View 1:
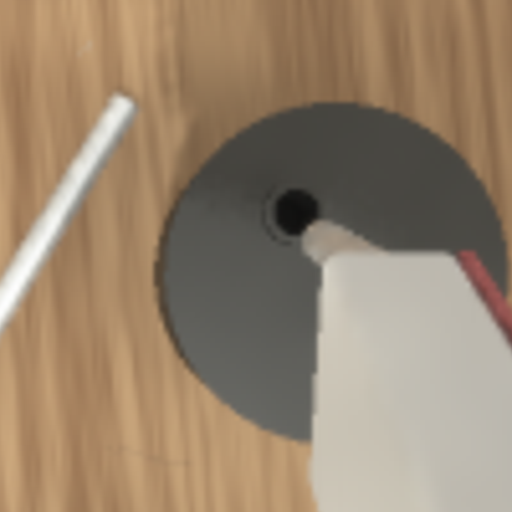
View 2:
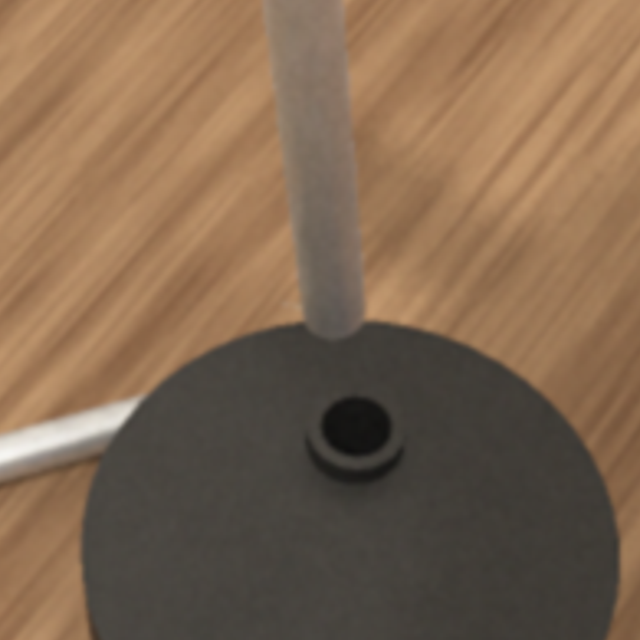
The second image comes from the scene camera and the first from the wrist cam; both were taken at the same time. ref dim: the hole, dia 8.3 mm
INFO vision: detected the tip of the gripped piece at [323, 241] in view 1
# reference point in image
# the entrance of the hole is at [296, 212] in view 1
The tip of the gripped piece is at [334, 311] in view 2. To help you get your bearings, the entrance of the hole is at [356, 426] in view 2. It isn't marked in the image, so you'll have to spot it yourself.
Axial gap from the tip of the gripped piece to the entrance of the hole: 2.96 cm

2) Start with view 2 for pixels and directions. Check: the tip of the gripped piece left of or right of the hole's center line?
Left
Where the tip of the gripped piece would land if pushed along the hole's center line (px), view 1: [296, 246]
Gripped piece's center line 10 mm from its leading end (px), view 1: [333, 248]

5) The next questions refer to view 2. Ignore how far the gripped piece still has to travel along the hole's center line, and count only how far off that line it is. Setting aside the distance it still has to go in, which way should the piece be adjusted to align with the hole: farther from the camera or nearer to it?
Farther

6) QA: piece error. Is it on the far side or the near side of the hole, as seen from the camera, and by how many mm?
Near side, 4.9 mm

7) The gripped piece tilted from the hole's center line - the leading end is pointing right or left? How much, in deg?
Right, 4.7°

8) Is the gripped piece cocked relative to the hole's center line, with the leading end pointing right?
Yes
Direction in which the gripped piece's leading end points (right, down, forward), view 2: [0.11, 0.43, 0.90]
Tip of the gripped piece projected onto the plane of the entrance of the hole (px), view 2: [323, 459]

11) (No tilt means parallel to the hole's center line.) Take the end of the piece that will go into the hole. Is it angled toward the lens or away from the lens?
Away from the lens

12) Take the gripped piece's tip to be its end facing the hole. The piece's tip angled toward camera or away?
away
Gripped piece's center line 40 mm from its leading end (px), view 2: [311, 86]
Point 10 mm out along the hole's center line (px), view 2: [360, 379]
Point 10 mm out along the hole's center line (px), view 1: [305, 209]

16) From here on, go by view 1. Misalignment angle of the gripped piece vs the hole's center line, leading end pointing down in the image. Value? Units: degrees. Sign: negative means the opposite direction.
-8.0

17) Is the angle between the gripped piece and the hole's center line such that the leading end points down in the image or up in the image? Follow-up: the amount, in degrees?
Up, 8.0°
